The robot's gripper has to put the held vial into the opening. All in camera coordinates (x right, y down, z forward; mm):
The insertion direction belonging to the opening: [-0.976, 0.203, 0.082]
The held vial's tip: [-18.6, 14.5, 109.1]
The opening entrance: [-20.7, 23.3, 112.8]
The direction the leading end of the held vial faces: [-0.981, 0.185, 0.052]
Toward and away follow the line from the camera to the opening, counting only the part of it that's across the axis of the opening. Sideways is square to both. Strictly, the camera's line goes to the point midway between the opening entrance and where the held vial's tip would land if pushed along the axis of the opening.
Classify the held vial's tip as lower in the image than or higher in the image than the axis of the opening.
higher
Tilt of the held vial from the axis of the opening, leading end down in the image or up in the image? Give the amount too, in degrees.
up, 1 degree
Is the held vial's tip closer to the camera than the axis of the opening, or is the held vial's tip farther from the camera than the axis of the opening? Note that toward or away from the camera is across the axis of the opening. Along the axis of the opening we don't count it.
closer
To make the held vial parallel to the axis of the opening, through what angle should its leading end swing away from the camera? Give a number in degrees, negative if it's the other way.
+2
